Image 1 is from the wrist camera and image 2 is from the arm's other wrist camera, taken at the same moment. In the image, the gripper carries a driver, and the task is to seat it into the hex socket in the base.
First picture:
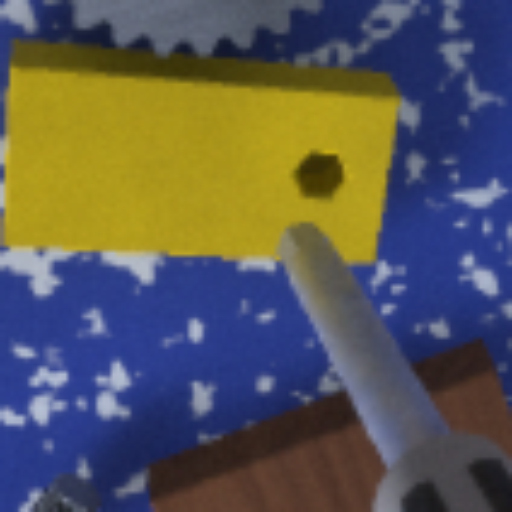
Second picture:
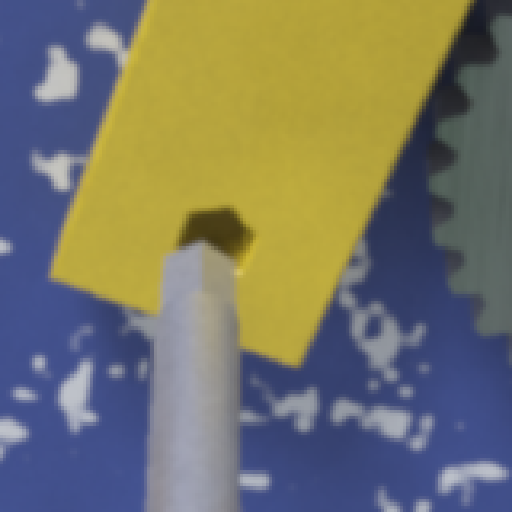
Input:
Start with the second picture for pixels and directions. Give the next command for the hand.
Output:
Swing the driver's rear end 3° left and 5° towards the camera, pivoting on its tip. Turn it 15° clockwise, as seen from its rear end. Shift the driver 0.15 cm right and 0.61 cm away from the camera. Then slide it straight in.
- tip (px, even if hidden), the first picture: [301, 243]
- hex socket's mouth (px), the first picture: [321, 175]
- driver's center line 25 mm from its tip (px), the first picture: [339, 310]
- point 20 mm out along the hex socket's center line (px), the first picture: [339, 227]
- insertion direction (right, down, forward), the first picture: [-0.26, -0.43, 0.86]
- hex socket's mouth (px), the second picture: [215, 243]
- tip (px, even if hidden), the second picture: [198, 274]
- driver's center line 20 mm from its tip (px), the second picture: [196, 385]
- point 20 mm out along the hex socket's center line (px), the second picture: [206, 326]
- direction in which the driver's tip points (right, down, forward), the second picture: [0.04, -0.65, 0.76]
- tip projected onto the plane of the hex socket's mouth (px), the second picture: [209, 191]
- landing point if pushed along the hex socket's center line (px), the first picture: [286, 189]

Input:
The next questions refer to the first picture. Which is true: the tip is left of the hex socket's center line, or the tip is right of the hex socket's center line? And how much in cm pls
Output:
0.62 cm left
